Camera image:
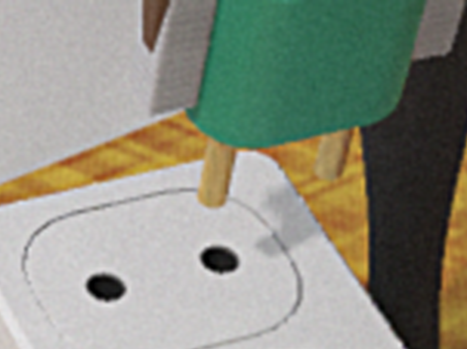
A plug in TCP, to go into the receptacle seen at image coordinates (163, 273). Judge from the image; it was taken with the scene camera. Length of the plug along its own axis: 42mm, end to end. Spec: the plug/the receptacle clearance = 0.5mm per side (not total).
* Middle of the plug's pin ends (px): [270, 186]
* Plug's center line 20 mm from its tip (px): [295, 77]
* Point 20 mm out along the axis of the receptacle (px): [183, 171]
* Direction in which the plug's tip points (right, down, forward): [-0.08, 0.57, 0.82]
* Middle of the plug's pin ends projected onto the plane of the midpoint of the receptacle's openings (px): [248, 276]
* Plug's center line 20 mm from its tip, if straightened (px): [296, 76]
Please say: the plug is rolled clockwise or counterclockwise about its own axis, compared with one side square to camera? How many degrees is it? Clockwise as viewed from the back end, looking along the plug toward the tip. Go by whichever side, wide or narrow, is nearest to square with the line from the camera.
Counterclockwise, 35 degrees
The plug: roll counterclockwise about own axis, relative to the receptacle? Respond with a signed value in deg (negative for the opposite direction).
0
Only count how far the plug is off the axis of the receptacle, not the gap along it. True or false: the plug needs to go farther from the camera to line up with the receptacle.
False
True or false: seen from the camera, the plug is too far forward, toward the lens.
False
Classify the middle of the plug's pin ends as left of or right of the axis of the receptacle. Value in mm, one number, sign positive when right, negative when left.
+13
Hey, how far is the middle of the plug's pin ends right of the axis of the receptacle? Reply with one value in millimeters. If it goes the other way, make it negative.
+13
